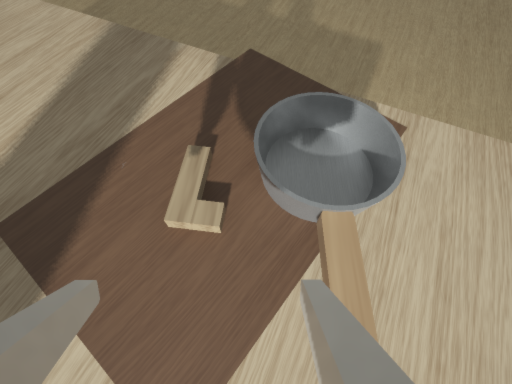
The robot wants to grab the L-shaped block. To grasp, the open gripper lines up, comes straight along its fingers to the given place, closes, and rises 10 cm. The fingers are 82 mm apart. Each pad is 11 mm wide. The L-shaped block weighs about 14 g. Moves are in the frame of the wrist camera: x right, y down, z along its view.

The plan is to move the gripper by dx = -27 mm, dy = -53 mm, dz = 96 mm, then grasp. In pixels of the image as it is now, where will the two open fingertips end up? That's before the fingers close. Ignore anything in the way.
(139, 174) and (245, 175)

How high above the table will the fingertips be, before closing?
18 mm

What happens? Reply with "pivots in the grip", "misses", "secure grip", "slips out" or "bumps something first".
misses
